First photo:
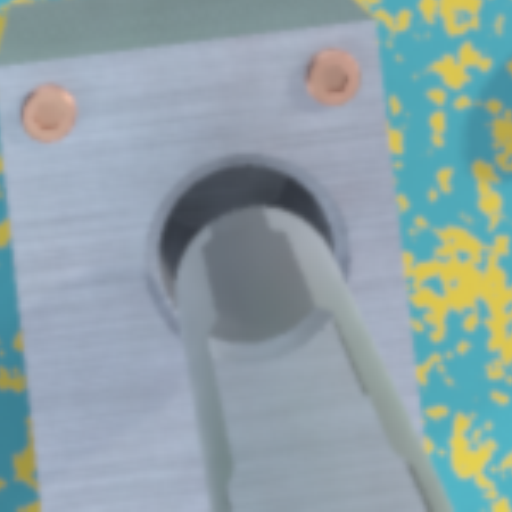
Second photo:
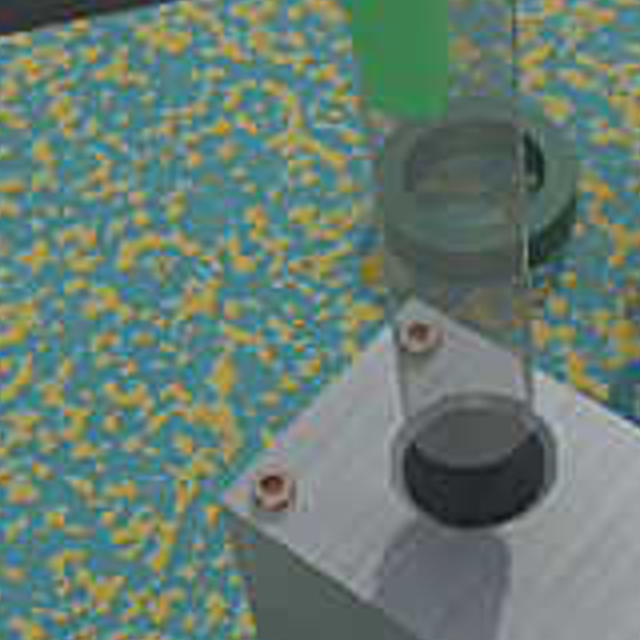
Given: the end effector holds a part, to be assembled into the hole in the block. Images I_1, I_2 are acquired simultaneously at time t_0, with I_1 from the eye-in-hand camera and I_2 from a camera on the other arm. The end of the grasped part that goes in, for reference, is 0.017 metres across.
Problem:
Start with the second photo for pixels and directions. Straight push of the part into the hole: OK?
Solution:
Yes. It's lined up and straight, so slide it straight in.
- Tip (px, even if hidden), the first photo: (256, 286)
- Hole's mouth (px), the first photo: (247, 258)
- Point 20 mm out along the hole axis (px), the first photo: (266, 318)
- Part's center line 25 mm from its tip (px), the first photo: (284, 374)
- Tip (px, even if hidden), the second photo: (469, 416)
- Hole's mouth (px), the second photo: (473, 460)
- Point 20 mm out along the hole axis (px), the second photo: (465, 371)
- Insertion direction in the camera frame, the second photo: [0.12, 0.57, 0.81]
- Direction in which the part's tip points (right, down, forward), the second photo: [0.12, 0.57, 0.81]
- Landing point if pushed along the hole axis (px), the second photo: (473, 459)
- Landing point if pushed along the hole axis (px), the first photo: (247, 258)
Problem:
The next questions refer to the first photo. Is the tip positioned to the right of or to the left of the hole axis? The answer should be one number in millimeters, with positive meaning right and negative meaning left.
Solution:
0.0
